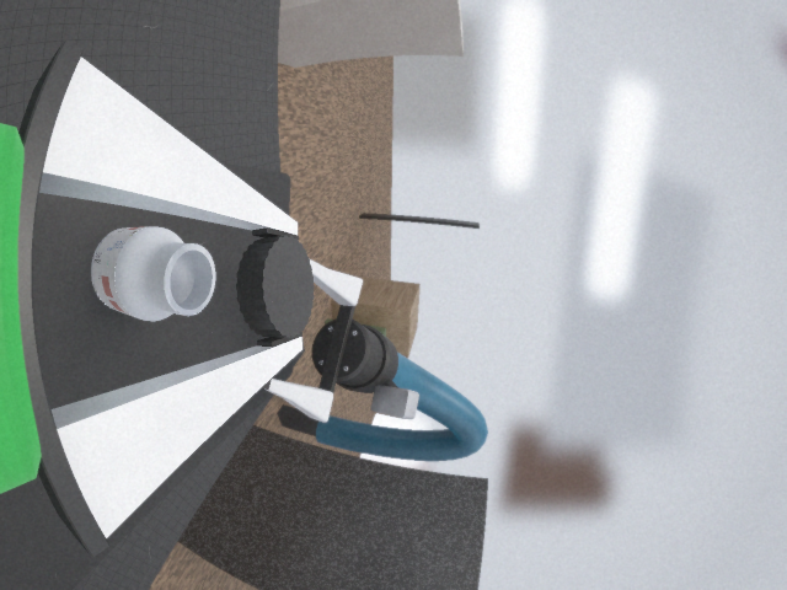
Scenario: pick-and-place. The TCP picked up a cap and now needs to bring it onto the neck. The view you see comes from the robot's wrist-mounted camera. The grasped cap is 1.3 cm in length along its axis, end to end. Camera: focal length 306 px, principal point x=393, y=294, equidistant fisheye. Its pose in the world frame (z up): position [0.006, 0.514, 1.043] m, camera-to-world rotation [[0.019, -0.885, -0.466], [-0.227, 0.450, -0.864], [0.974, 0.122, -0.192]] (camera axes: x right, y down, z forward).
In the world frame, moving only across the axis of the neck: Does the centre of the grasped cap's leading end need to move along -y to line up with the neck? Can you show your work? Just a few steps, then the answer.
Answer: Move toward the bottom of the picture ≈ 1.8 mm, along [-0.86, 0.51, 0.00]
Move to the far side ≈ -2.0 mm, along [-0.51, -0.86, 0.00]
y: 1.8 × 0.51 + -2.0 × -0.86 = 2.6 mm
Final answer: No

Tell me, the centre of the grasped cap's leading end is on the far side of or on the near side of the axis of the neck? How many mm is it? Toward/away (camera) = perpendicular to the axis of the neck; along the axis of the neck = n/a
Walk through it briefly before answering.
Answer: Leading end at x=267, y=287, neck at x=192, y=280
Gap along the axis ≈ 48.5 mm
Pushed straight on, it lands at x=195, y=277
Its miss has a component of 2.7 px to the far side
Scale that way ≈ 1.35 px/mm
Offset = 2.7 / 1.35 = 2.0 mm
Final answer: 2.0 mm to the far side

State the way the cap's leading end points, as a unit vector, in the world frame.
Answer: [-0.13, 0.06, -0.99]

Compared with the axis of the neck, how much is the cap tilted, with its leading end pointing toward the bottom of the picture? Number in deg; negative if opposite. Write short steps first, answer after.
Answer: Leading end at x=267, y=287
10 mm back along its center line: x=286, y=286
If it were straight, that would be at x=286, y=290
The difference has a component of 3.5 px toward the top of the picture
At about 2.35 px/mm, that's 3.5 / 2.35 = 1.5 mm
Its rear end leans asin(1.5 / 10) = 9° that way, so its leading end points toward the bottom of the picture
Final answer: 9

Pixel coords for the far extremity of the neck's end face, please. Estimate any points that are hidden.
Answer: x=215, y=283

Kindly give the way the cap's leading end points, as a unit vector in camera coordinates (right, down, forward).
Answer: [-0.98, 0.03, 0.20]

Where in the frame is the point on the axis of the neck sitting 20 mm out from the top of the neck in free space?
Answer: x=218, y=284

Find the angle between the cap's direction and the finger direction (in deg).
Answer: 90

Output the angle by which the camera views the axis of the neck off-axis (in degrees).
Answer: 41
